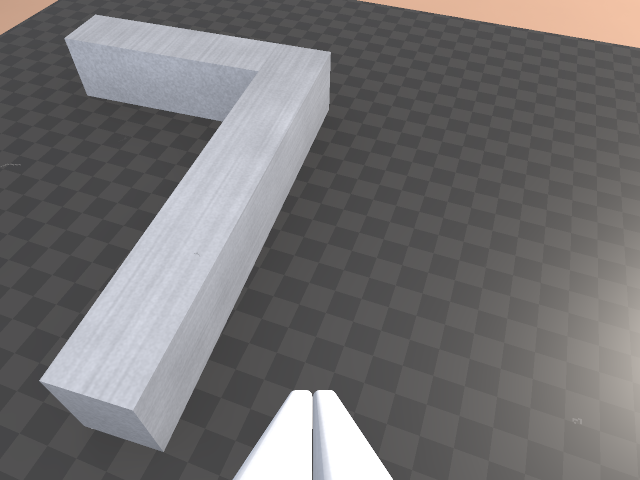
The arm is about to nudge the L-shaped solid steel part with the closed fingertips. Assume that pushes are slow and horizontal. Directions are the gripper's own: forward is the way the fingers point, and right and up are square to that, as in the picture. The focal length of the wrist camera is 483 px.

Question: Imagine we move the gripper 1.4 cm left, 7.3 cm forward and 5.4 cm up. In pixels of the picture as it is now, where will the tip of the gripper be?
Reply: (275, 162)

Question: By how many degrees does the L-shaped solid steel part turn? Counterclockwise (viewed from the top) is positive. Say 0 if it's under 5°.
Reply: 0

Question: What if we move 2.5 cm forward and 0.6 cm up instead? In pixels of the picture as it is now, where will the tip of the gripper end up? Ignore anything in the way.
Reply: (312, 339)
